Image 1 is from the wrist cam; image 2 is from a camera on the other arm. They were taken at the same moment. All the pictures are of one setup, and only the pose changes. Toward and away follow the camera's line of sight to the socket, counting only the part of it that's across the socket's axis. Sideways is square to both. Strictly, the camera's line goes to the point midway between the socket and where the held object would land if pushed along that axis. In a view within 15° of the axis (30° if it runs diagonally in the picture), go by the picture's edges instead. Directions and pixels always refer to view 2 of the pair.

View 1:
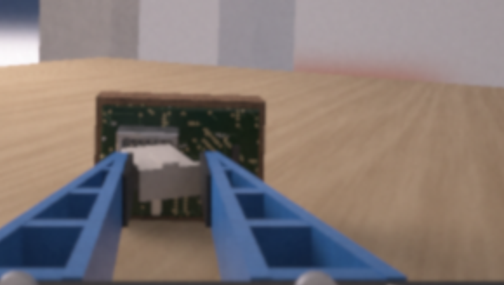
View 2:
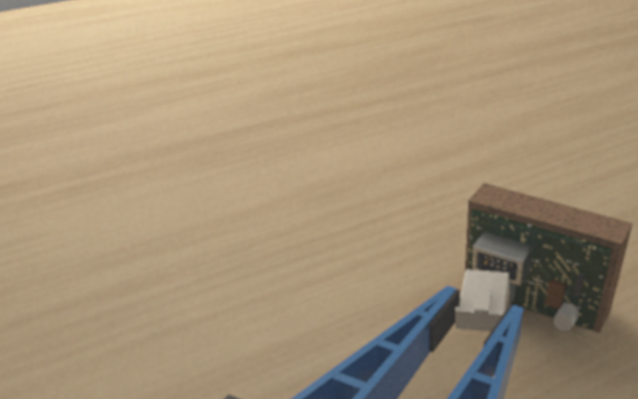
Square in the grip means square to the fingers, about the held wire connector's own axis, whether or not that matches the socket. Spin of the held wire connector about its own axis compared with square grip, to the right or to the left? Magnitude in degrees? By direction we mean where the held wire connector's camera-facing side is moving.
0°

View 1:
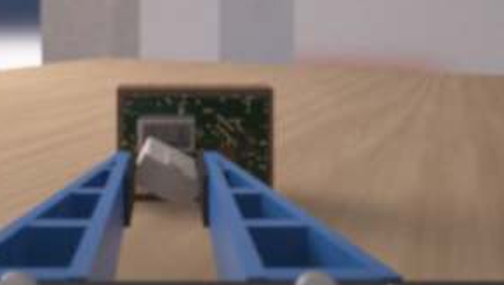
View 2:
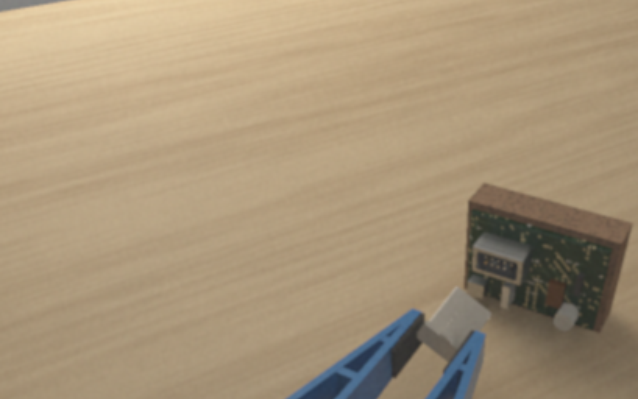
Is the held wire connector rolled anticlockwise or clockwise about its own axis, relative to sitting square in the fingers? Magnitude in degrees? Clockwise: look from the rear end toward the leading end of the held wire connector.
clockwise, 27°

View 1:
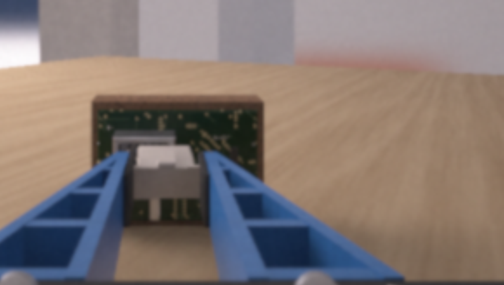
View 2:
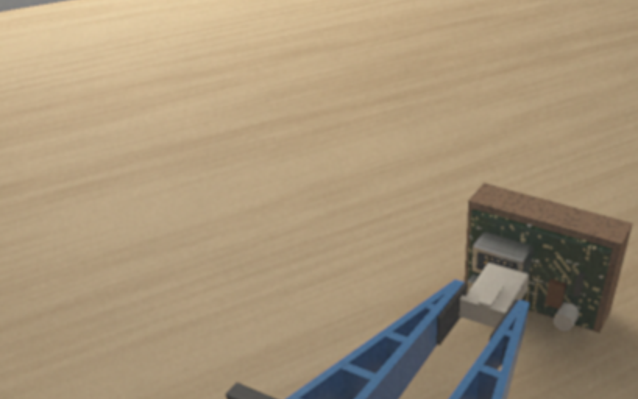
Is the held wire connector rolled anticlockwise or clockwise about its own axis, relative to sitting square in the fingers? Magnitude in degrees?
0°
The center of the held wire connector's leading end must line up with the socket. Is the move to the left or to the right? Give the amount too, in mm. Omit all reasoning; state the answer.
left, 5.5 mm

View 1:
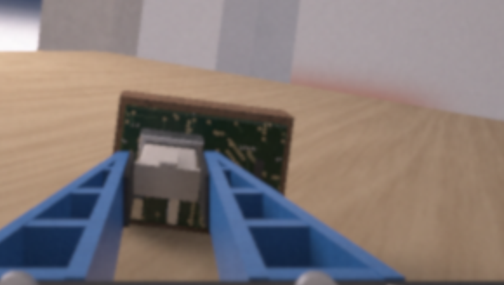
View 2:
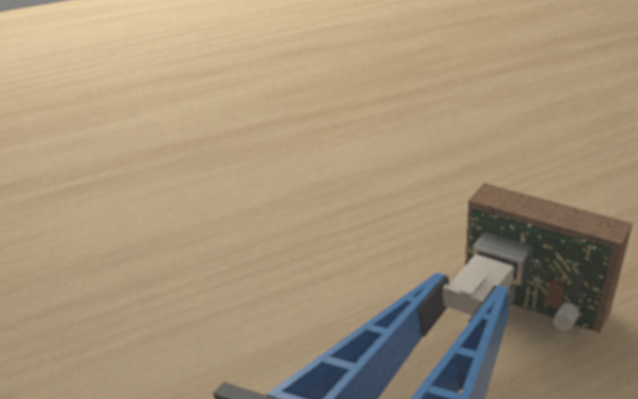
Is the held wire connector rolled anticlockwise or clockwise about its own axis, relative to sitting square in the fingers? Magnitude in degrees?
clockwise, 6°
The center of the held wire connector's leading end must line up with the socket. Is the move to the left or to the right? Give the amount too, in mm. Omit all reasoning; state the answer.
right, 0.2 mm

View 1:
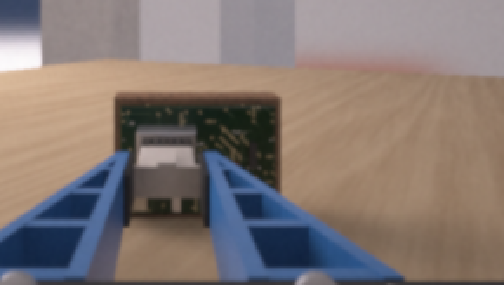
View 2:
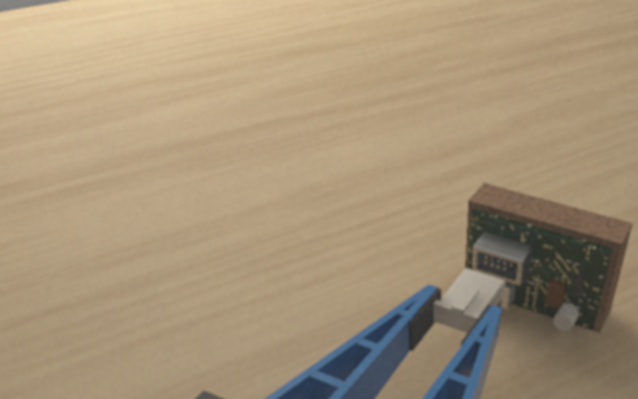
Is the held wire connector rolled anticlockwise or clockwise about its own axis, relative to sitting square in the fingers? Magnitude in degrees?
0°
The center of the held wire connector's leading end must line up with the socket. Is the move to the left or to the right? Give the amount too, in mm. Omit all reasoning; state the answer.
0.0 mm

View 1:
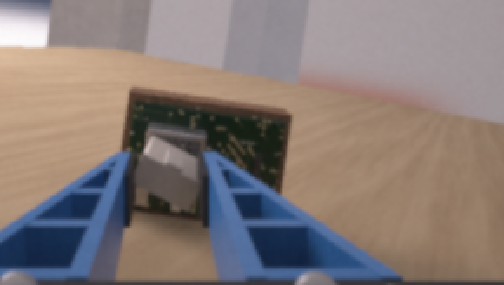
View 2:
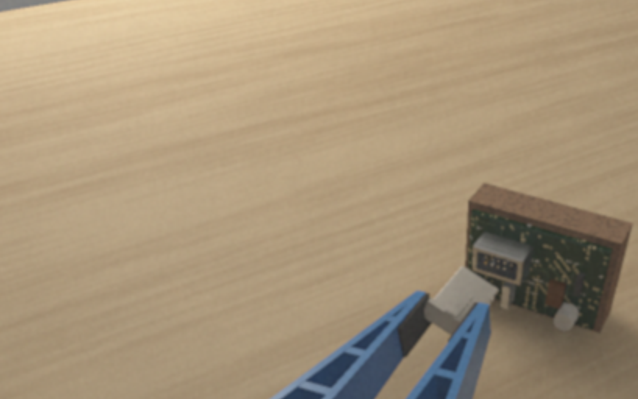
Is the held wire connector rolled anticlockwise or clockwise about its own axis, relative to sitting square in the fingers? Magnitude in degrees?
clockwise, 27°
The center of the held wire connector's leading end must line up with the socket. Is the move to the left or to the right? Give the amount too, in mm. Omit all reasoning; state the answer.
right, 1.8 mm
